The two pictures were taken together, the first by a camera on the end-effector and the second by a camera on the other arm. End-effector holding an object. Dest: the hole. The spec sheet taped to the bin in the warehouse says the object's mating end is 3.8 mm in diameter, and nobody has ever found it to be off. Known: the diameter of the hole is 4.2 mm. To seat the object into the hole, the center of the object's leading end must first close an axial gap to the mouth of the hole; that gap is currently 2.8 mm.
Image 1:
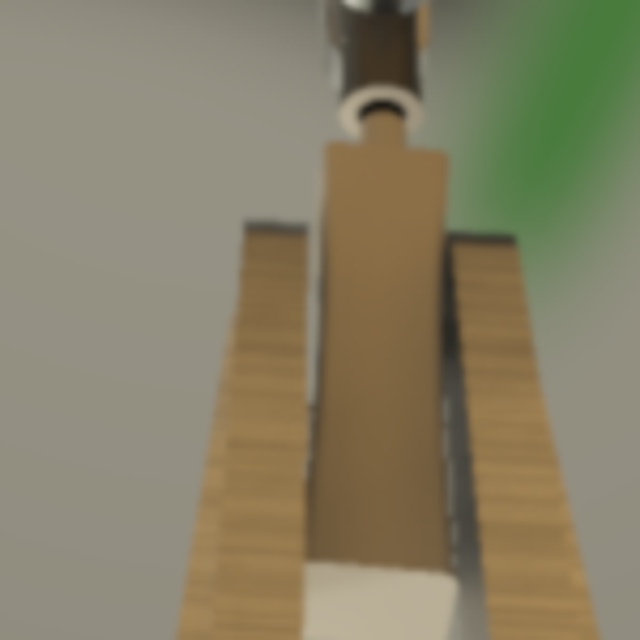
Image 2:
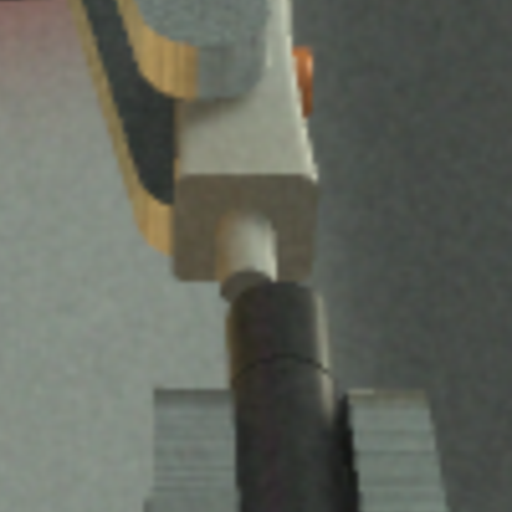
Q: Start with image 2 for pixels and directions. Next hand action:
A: Tilt the object's back end 3.2 degrees away from the camera, pivoting on its tip. Shift the object 1.8 mm right. Then guide it straight in.
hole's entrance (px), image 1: (381, 114)
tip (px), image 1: (383, 128)
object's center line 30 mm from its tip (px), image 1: (374, 497)
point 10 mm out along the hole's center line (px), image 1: (386, 220)
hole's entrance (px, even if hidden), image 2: (278, 321)
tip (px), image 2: (248, 290)
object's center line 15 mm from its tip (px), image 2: (237, 137)
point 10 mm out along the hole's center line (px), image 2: (271, 219)
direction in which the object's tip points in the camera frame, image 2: [0.01, 0.53, -0.85]
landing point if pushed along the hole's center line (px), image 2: (250, 319)
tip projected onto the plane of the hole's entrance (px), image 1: (382, 100)
